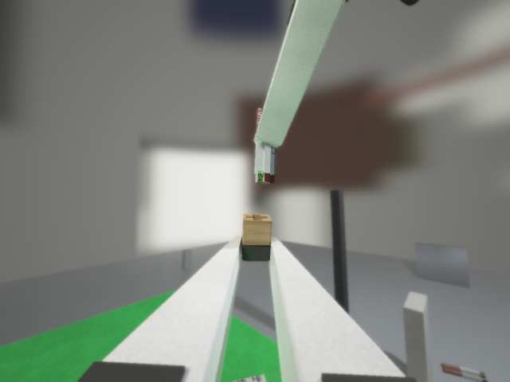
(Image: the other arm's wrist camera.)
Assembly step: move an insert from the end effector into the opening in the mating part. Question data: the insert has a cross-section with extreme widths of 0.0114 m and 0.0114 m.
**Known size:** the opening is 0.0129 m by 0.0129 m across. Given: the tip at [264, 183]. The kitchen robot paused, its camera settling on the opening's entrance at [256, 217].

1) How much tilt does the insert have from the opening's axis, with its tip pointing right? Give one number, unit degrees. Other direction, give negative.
0

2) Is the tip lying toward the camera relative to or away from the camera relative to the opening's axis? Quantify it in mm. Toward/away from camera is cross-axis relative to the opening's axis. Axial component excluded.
Unclear from this view: somewhere between 7 mm toward and 4 mm away. I'd look again from closer, or from another side.

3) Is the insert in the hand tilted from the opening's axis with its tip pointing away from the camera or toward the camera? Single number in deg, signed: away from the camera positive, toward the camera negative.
-11

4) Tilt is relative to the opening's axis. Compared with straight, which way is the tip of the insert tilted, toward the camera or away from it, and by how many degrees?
Toward the camera, 11°

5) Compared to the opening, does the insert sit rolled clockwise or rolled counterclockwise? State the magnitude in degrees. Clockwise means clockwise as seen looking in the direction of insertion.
Counterclockwise, 8°

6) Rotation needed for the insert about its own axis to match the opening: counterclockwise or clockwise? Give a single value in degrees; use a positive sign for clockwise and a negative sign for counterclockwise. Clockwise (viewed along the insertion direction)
8
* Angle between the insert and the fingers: 20°
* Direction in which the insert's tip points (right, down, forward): [-0.04, 1.00, -0.08]
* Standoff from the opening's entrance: 20 mm
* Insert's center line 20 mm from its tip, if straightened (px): [265, 148]
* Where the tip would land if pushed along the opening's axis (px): [262, 217]
